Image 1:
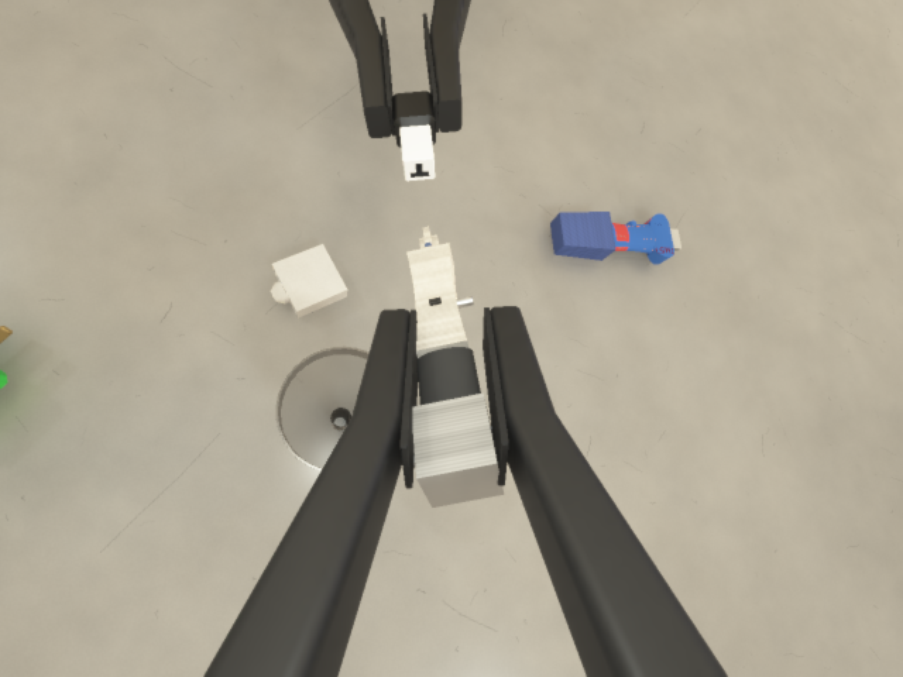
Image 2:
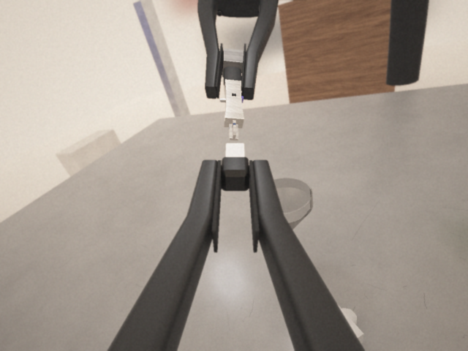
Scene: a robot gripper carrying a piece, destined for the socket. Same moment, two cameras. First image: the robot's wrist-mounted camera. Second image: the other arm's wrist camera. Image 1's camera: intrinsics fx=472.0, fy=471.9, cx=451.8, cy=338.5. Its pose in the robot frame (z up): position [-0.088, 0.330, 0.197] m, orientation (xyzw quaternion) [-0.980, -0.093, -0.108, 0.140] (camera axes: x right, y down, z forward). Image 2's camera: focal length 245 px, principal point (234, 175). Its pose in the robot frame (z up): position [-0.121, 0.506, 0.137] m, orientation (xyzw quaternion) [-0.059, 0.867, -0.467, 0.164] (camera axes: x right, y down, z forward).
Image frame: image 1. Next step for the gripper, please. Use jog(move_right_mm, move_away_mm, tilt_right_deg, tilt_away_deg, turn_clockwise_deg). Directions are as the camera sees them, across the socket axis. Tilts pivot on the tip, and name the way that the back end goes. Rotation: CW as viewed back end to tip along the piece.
jog(-0.4, -3.6, -1, 20, 7)

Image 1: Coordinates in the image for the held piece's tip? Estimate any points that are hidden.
(427, 234)

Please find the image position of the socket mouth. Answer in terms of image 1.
(419, 170)

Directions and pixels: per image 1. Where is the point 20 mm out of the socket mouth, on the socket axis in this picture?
(425, 233)

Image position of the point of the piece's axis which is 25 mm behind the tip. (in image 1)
(436, 299)

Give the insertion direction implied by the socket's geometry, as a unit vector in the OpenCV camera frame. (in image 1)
[-0.11, -0.93, 0.36]

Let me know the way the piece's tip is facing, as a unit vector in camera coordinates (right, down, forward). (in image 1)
[-0.12, -0.74, 0.66]

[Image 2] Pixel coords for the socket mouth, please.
(235, 150)

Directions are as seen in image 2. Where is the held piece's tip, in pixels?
(234, 137)

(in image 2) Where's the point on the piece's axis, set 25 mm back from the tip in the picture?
(233, 104)

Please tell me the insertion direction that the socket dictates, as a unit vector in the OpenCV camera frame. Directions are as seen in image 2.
[0.00, 0.63, -0.77]

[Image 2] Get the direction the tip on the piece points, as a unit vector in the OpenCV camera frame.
[0.02, 0.86, -0.51]

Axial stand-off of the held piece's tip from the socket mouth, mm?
18.0 mm

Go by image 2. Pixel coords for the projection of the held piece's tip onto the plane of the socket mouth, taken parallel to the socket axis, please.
(234, 156)

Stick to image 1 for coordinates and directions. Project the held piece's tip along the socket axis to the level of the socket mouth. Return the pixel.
(421, 179)
